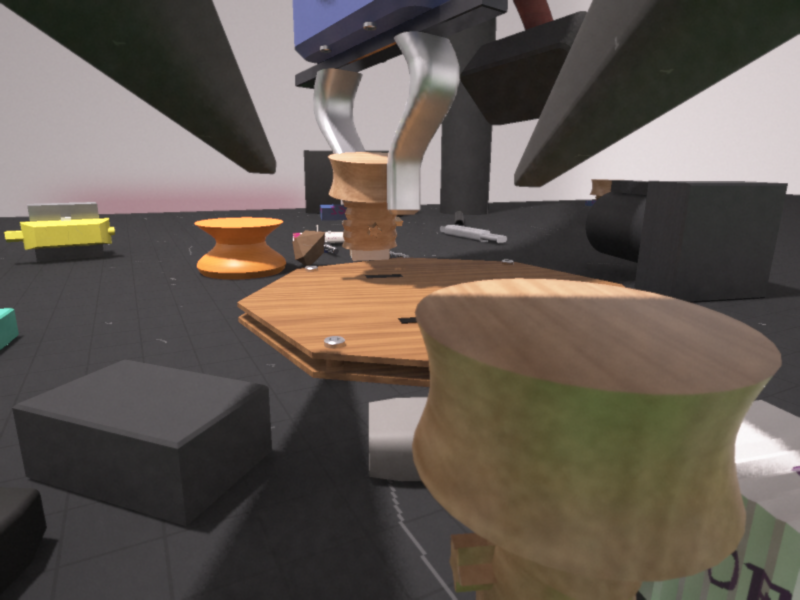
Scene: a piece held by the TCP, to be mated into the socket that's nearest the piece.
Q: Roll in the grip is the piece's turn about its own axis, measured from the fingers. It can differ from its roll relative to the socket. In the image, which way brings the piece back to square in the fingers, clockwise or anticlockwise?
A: anticlockwise
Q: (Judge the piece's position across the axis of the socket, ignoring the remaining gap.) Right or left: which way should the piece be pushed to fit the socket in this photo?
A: It should be pushed to the right.
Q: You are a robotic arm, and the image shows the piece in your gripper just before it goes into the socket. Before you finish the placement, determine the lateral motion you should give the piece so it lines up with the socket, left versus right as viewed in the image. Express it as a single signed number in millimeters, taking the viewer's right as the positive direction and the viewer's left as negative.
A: +7 mm
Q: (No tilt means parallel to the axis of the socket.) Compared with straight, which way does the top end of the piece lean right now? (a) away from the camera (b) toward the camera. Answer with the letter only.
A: b
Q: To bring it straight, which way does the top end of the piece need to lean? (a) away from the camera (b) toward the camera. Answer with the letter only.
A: a
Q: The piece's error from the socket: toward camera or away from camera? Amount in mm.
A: Toward camera, 3 mm.
